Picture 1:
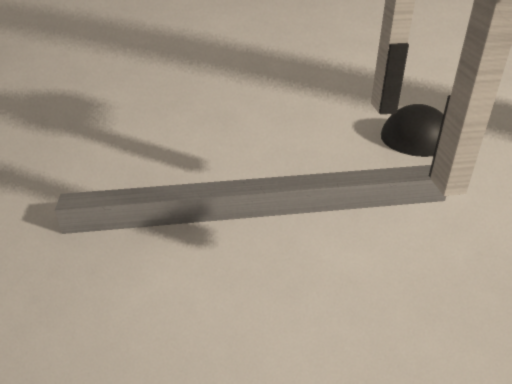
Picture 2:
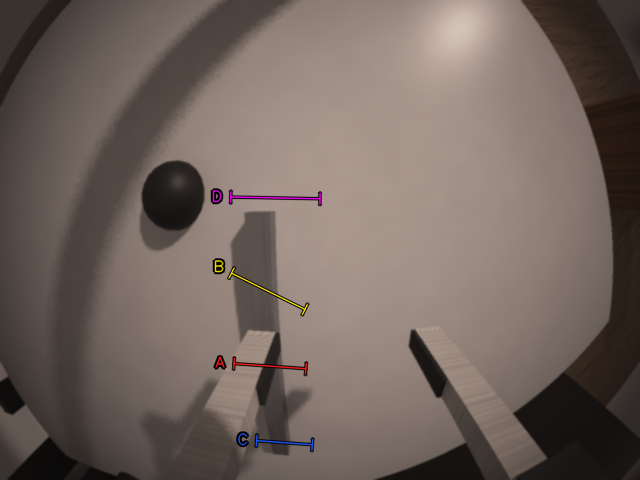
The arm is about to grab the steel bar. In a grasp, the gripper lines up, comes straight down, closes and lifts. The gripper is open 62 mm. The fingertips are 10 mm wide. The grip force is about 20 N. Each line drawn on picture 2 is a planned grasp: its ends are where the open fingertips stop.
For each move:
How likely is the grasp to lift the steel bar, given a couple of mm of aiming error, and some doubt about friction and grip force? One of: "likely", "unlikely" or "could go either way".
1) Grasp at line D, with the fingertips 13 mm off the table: unlikely
